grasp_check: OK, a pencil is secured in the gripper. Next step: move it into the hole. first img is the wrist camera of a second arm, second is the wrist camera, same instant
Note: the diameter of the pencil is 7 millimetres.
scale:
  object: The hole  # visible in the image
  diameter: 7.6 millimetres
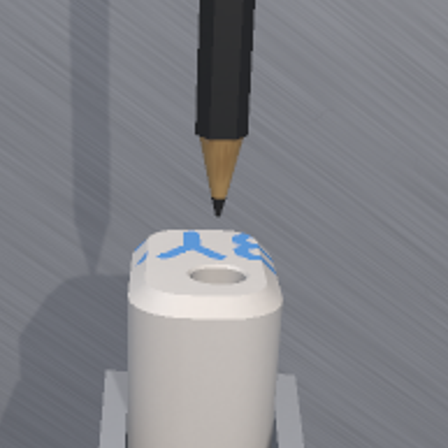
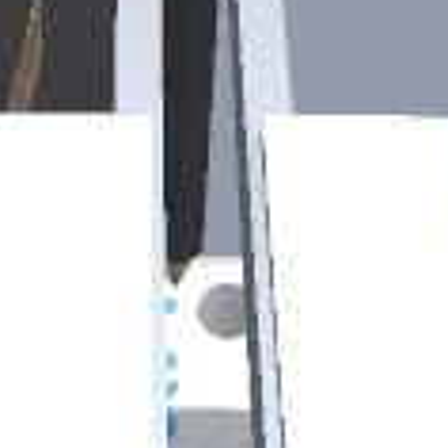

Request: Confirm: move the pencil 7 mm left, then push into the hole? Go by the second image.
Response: No. That move goes the wrong way. Move the pencil 7 mm right. Then push it straight in.
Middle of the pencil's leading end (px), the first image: [217, 216]
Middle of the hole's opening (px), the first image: [218, 273]
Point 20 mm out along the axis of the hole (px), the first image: [225, 122]
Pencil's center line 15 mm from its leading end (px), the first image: [222, 104]
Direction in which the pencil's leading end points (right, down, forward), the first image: [-0.02, 0.89, 0.45]
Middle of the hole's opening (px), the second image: [226, 309]
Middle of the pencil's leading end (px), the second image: [175, 284]
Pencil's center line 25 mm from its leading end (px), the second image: [179, 175]
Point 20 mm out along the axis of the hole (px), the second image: [233, 227]
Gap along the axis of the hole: 6 mm
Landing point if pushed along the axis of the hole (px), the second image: [174, 307]
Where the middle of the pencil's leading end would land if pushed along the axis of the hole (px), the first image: [216, 258]
